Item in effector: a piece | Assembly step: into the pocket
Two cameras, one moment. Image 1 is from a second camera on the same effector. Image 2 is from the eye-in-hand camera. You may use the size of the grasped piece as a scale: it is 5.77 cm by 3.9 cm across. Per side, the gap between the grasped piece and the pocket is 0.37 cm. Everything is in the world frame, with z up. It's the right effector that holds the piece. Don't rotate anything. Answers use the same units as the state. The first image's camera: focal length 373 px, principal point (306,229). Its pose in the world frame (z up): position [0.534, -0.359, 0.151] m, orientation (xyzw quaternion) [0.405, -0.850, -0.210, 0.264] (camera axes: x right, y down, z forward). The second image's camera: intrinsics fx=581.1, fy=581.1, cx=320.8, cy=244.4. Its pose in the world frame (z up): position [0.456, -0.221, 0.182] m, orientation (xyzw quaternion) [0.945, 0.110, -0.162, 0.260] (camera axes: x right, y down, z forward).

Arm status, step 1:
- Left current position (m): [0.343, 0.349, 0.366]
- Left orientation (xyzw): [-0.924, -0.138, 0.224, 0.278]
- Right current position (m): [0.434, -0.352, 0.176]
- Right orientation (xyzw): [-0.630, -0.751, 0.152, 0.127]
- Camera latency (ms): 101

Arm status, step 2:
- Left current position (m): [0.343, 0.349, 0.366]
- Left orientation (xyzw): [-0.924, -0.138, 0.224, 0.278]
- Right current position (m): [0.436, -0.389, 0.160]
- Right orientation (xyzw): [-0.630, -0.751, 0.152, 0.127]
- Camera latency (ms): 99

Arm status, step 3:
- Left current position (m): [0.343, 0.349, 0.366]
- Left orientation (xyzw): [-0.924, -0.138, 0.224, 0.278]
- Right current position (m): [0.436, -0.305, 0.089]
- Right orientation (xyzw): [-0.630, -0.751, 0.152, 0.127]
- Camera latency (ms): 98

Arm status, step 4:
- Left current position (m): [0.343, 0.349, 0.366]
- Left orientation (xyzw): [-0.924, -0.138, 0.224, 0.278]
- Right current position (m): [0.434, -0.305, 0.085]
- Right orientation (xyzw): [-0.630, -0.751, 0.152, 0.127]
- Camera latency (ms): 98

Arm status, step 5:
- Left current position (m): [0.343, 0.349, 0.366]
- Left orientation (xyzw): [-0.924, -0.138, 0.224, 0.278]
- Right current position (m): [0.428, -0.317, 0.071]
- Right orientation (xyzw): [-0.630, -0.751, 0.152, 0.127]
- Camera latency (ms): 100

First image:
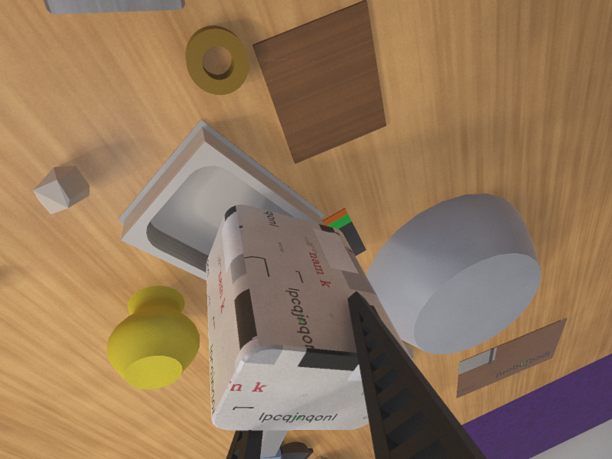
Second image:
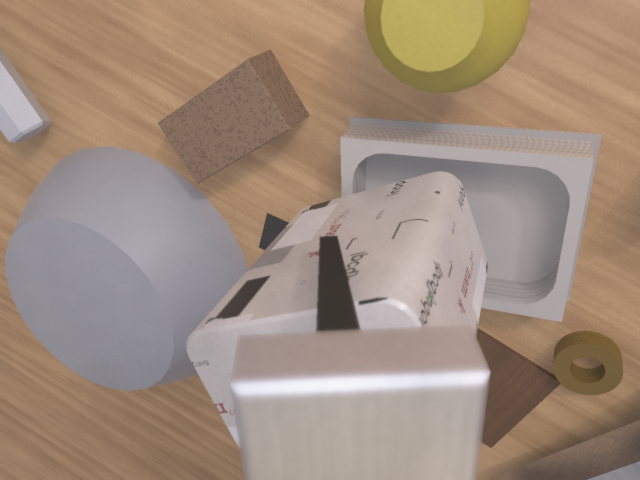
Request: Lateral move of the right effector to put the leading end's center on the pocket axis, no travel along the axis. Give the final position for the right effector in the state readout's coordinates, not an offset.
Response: [0.446, -0.308, 0.071]
